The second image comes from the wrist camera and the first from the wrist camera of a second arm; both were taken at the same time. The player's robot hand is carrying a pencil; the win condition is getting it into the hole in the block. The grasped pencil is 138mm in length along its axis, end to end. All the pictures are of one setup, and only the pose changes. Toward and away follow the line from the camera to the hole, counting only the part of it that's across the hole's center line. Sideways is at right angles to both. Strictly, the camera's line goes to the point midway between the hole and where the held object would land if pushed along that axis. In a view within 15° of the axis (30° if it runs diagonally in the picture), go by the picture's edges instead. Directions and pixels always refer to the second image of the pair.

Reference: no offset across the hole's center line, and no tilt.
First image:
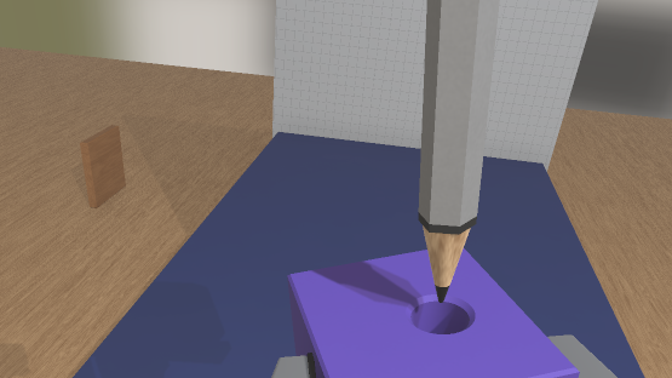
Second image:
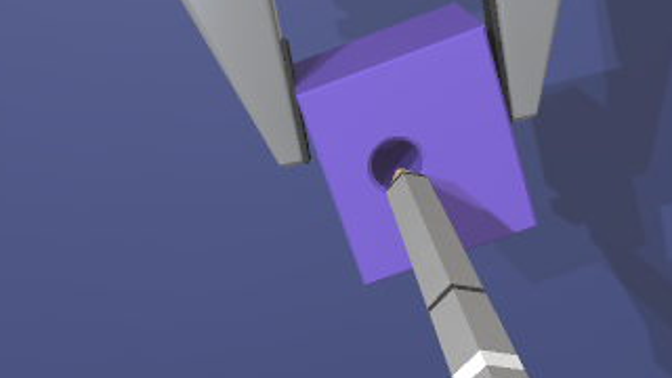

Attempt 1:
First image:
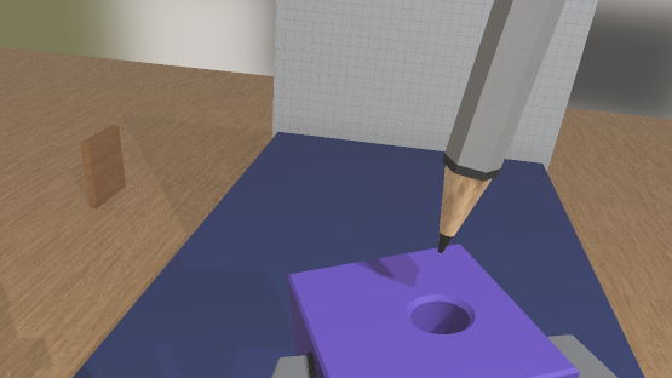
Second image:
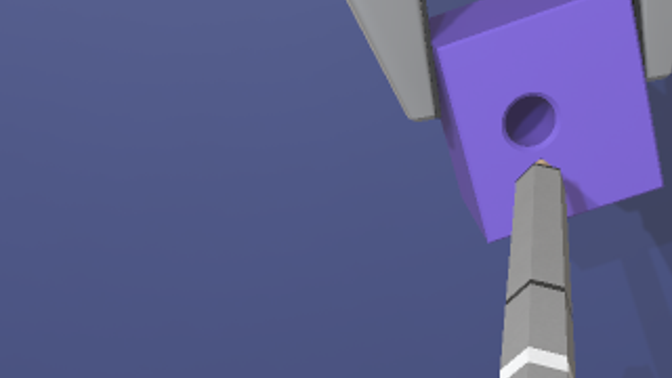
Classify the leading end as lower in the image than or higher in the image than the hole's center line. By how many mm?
lower, 6 mm
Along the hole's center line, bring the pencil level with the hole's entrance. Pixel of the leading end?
(529,147)

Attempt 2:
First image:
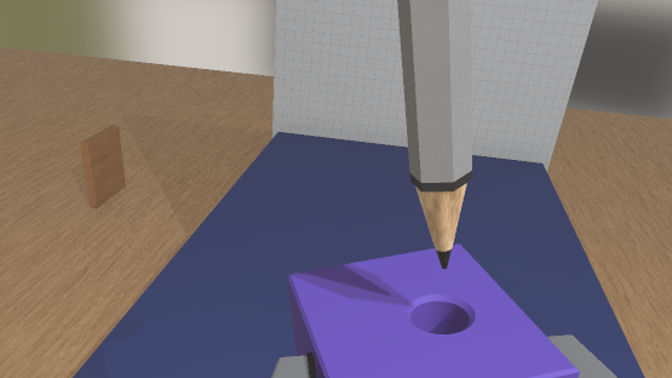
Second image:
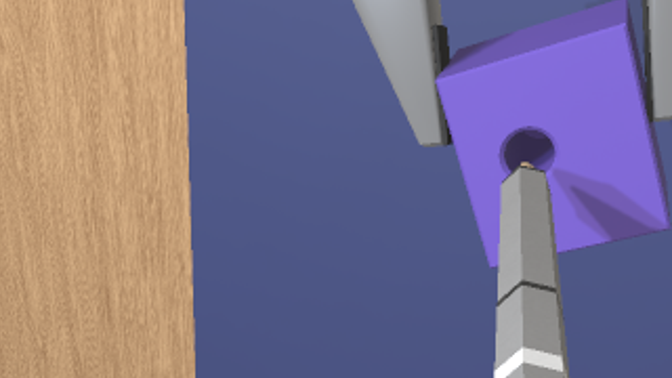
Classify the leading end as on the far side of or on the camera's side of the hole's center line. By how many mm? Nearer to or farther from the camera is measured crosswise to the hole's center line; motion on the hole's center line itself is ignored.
camera's side, 2 mm
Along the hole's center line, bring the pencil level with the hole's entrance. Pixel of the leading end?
(529,148)
